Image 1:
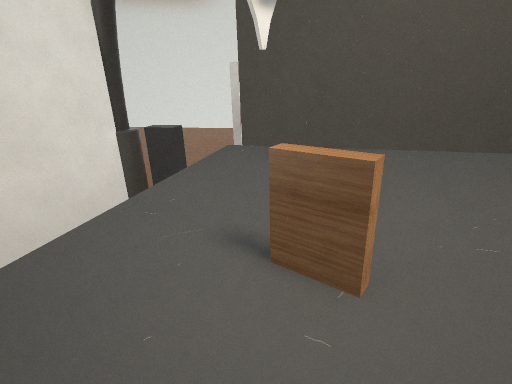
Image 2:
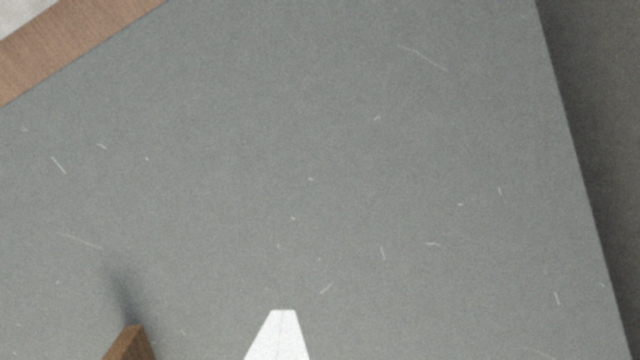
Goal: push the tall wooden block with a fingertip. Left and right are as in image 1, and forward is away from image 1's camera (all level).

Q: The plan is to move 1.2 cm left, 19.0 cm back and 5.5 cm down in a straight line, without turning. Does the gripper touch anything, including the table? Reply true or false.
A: false
